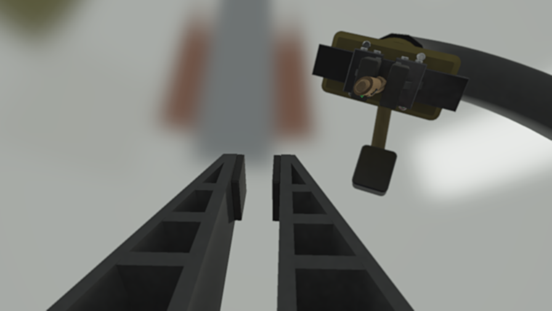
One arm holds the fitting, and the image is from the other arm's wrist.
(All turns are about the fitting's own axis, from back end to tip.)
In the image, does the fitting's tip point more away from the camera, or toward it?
Toward
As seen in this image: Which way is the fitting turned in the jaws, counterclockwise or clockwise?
Clockwise
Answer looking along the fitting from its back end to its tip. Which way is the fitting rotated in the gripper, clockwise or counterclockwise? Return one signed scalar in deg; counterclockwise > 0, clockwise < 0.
31.1
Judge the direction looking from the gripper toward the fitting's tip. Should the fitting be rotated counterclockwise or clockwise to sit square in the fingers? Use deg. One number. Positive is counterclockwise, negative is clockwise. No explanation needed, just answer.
-31.1
